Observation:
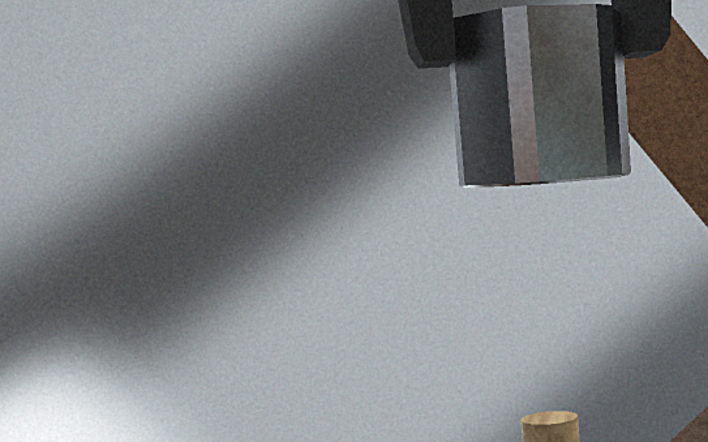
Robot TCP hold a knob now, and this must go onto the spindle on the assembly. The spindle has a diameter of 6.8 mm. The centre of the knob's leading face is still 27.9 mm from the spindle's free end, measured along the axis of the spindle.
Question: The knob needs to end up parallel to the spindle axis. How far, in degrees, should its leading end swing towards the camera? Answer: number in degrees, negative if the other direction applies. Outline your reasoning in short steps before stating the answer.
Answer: If it were straight, the knob would be seen about 90° from end-on
It's seen about 88° from end-on
Its rear end leans 90 - 88 = 2° closer to the camera, so its leading end points farther from the camera
Final answer: 2

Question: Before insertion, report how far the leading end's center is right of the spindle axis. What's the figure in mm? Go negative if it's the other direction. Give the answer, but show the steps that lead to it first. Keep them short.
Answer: Leading end at (546, 181), spindle at (549, 417)
Gap along the axis ≈ 27.9 mm
Pushed straight on, it lands at (564, 413)
Its miss has a component of 15.1 px right
Scale that way ≈ 8.37 px/mm
Offset = 15.1 / 8.37 = 1.8 mm
Final answer: 1.8
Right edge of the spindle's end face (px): (577, 415)
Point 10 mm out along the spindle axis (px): (542, 334)
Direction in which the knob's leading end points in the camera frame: [0.07, 0.99, 0.12]
